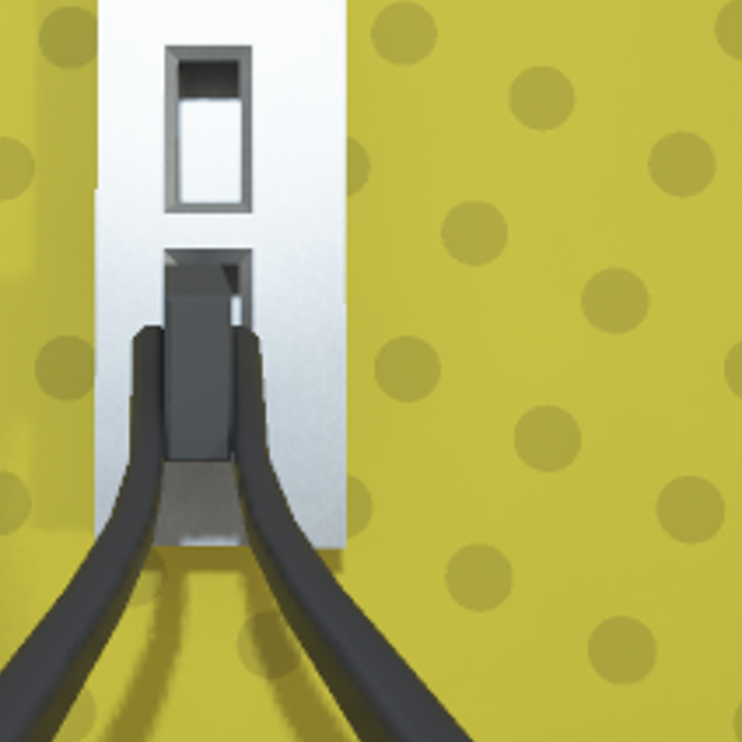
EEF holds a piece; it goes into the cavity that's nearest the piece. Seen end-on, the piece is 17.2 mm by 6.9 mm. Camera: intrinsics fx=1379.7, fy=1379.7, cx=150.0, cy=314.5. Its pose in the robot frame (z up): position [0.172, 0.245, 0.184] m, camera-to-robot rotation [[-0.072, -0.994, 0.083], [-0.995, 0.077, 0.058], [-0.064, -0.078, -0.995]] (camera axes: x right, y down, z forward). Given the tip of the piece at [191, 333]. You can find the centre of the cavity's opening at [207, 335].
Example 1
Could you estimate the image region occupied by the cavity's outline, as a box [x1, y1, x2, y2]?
[175, 262, 239, 409]

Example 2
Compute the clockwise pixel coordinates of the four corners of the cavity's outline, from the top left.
[176, 262], [239, 262], [239, 409], [175, 409]

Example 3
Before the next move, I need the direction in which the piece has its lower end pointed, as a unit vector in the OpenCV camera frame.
[0.00, -0.16, 0.99]

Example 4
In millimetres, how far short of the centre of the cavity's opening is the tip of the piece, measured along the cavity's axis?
Hard to tell when looking along the axis: probably 0 to 7 mm. A look from the side would help.

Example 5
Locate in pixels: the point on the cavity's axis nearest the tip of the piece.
[207, 333]

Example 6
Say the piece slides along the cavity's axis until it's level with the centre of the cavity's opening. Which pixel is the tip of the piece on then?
[192, 335]

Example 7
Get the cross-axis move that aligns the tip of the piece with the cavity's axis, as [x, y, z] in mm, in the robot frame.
[-0.2, -1.9, 0.0]

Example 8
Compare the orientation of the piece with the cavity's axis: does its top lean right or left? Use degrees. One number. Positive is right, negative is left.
+4

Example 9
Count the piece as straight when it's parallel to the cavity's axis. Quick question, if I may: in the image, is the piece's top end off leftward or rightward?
It is off 4° rightward.

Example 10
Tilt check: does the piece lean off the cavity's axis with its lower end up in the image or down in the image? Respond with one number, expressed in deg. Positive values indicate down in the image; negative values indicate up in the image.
-14

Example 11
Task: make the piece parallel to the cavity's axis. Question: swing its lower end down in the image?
Yes

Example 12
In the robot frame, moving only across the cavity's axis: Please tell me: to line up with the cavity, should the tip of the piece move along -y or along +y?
-y

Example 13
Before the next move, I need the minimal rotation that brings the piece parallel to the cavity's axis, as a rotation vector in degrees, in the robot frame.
[-3, 14, 0]

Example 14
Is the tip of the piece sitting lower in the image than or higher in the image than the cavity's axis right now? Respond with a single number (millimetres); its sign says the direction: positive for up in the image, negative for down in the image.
+0.1
